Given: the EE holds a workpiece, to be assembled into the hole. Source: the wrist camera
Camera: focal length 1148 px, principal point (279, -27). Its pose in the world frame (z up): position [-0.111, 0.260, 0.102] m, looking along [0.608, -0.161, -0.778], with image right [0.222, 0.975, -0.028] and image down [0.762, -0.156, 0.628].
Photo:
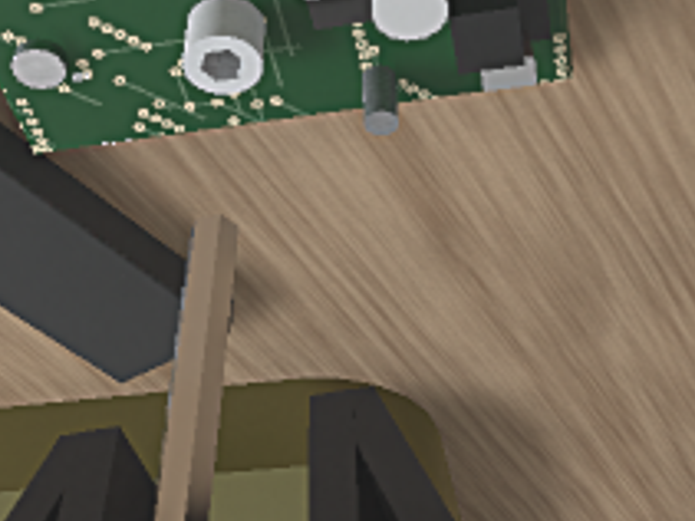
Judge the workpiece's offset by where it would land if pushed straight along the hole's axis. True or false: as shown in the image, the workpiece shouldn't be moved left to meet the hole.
False
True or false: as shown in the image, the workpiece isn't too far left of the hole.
True
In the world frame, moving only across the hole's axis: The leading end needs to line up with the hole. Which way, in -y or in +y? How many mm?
-y, 0.8 mm
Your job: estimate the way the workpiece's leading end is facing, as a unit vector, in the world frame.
[-0.04, 0.04, -1.00]
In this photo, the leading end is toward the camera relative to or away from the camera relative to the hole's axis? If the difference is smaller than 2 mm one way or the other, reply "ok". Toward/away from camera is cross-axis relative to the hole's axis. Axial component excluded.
ok
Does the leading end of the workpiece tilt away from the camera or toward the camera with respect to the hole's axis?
Toward
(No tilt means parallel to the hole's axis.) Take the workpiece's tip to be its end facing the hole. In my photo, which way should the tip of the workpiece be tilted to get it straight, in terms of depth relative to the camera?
Away from the camera
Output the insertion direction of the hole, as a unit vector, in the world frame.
[0.00, 0.00, -1.00]
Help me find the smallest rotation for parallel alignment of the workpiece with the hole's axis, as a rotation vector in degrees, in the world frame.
[-2, -3, 0]
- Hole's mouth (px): (222, 65)
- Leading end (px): (215, 226)
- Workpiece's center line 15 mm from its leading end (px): (197, 375)
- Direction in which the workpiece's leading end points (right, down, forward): [0.06, -0.67, 0.74]
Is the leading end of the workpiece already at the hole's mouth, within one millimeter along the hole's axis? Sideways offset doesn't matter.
No
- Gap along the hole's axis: 21.9 mm
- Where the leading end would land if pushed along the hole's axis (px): (229, 64)
